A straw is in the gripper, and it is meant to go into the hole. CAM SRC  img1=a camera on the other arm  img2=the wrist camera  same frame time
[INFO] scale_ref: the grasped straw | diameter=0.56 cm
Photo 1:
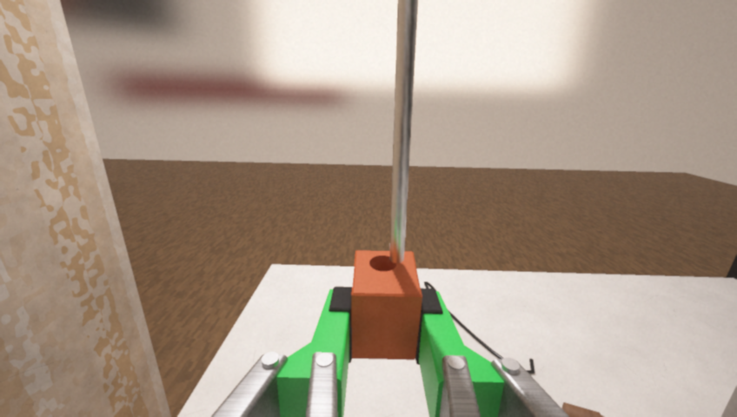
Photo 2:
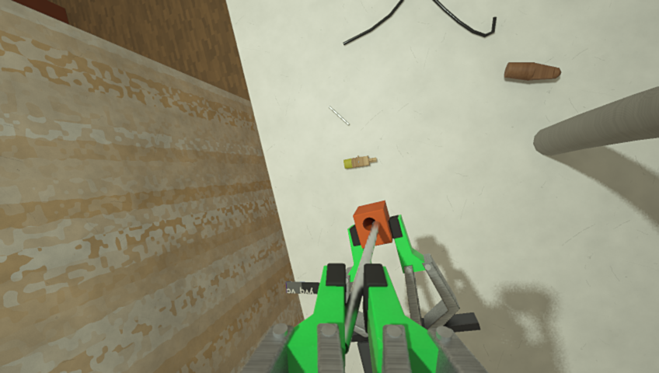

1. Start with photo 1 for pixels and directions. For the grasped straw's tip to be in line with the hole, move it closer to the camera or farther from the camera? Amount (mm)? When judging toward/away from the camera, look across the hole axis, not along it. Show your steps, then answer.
Photo 1: tip at (396, 258), hole at (382, 263)
Photo 2: tip at (376, 224), hole at (369, 224)
Let g be the gap along the axis, d the offset away from photo 1's camera, and s the offset to the right in photo 1
s ≈ 5.3 mm
In photo 1 it looks 2.0 mm out along the axis: 0.81 g + 0.58 d - 0.01 s = 2.0
In photo 2 it looks -1.4 mm out along the axis: 0.31 g - 0.83 d - 0.45 s = -1.4
Solving: g = 2.7 mm, d = -0.2 mm
Answer: Farther, 0.2 mm
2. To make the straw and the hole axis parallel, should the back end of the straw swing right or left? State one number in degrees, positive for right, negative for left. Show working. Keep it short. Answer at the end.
Tip at (396, 258)
50 mm back along its center line: (402, 130)
If it were straight, that would be at (405, 129)
The difference has a component of 3.0 px left
At about 3.14 px/mm, that's 3.0 / 3.14 = 1.0 mm
Its back end leans asin(1.0 / 50) = 1° that way, so its tip points right
Answer: 1
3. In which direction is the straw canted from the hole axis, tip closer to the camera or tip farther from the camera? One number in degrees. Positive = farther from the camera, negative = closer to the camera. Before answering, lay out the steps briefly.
Tip at (396, 258)
50 mm back along its center line: (402, 130)
If it were straight, that would be at (405, 129)
The difference has a component of 0.8 px closer to the camera
At about 0.66 px/mm, that's 0.8 / 0.66 = 1.2 mm
Its back end leans asin(1.2 / 50) = 1° that way, so its tip points farther from the camera
Answer: 1
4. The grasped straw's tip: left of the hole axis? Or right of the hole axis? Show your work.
Tip at (396, 258), hole at (382, 263)
Gap along the axis ≈ 2.6 mm
Pushed straight in, it lands at (396, 264)
Its miss has a component of 13.5 px right
Scale that way ≈ 2.54 px/mm
Offset = 13.5 / 2.54 = 5.3 mm
Answer: Right
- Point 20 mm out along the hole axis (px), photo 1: (384, 218)
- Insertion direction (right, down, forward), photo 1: [-0.02, 0.90, 0.44]
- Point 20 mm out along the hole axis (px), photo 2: (366, 232)
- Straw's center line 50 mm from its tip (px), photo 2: (368, 251)
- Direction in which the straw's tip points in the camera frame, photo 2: [0.25, -0.19, 0.95]
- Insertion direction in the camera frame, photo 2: [0.24, -0.17, 0.96]
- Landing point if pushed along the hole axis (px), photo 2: (376, 223)
